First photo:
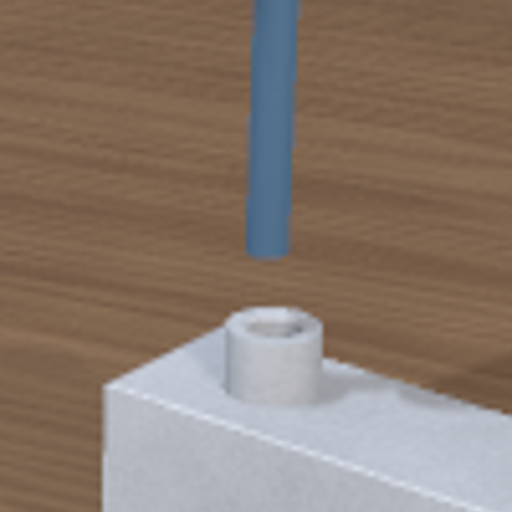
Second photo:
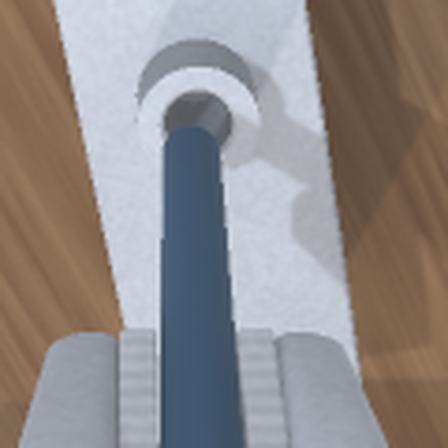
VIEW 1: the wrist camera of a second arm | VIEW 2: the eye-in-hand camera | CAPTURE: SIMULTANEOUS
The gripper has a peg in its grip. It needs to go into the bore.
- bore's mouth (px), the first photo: (274, 325)
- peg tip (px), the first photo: (267, 251)
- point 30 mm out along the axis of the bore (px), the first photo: (289, 47)
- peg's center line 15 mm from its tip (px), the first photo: (272, 111)
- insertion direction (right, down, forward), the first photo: [0.01, 0.90, 0.44]
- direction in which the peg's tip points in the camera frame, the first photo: [0.02, 0.90, 0.44]
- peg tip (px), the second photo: (191, 153)
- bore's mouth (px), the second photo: (198, 124)
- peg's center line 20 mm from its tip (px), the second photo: (195, 266)
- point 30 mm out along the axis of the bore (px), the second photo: (211, 293)
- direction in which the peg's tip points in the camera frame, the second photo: [0.02, -0.42, 0.91]
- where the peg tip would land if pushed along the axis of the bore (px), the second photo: (188, 114)
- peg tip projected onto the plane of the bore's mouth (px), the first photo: (263, 325)
